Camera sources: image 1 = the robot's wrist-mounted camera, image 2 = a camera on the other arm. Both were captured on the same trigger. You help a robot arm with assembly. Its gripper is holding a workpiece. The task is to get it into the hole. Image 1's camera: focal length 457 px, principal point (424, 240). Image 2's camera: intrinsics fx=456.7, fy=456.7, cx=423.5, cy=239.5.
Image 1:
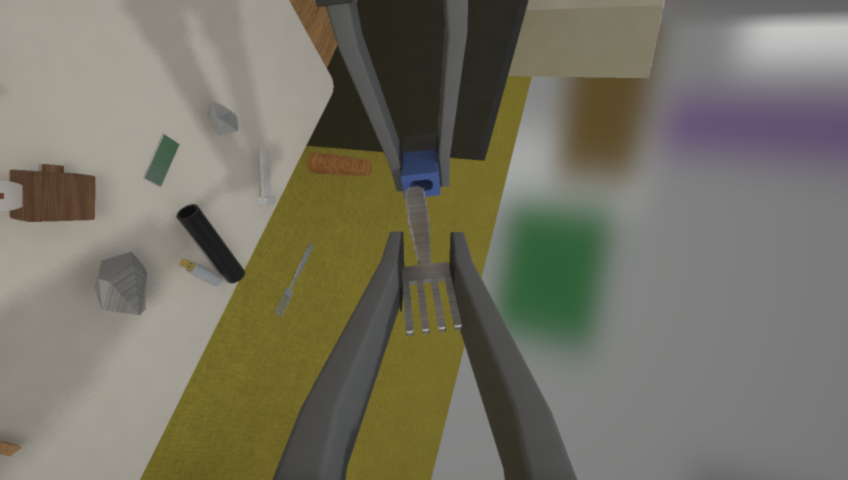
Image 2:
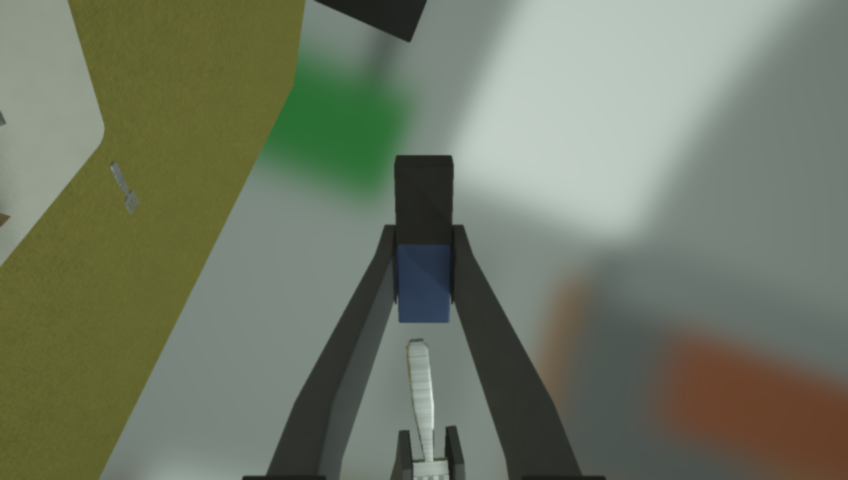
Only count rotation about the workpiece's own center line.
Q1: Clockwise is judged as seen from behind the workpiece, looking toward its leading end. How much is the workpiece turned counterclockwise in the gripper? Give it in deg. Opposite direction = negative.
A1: 5
